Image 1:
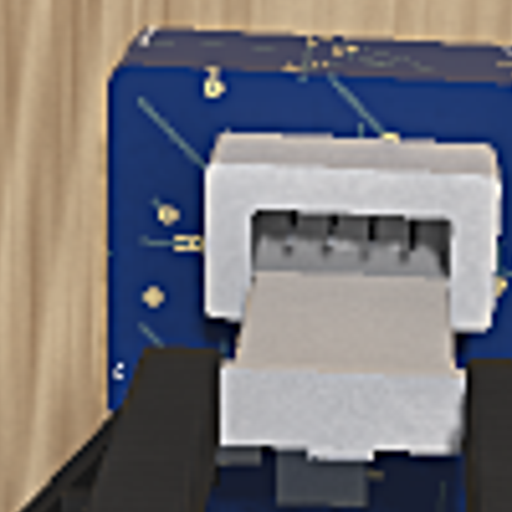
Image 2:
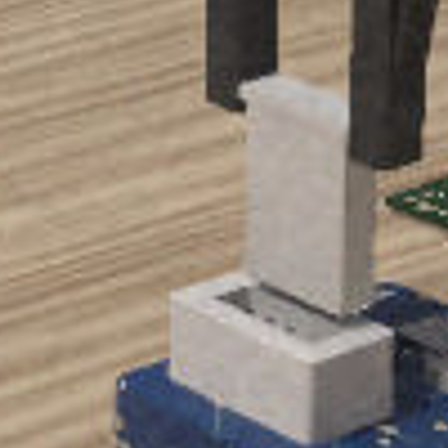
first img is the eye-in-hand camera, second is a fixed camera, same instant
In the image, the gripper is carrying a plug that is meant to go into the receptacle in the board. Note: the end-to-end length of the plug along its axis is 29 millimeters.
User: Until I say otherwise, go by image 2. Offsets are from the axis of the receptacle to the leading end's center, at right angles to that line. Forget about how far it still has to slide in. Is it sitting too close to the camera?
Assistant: No
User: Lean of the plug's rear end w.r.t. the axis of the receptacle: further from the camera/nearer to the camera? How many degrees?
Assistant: 0°
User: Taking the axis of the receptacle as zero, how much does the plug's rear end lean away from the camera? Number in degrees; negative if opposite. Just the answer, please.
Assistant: 0
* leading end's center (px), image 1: (349, 305)
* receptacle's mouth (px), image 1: (351, 247)
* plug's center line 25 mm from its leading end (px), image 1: (343, 396)
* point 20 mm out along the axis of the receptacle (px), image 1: (345, 312)
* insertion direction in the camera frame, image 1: [-0.01, -0.37, 0.93]
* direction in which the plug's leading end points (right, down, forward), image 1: [-0.02, -0.37, 0.93]
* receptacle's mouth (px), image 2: (280, 313)
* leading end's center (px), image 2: (308, 290)
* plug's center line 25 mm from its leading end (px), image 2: (311, 124)
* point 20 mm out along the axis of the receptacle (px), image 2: (283, 181)
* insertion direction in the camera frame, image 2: [0.01, 0.96, 0.29]
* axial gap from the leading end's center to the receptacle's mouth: 2.0 mm
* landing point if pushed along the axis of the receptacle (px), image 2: (308, 303)
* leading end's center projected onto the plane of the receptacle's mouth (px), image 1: (350, 298)
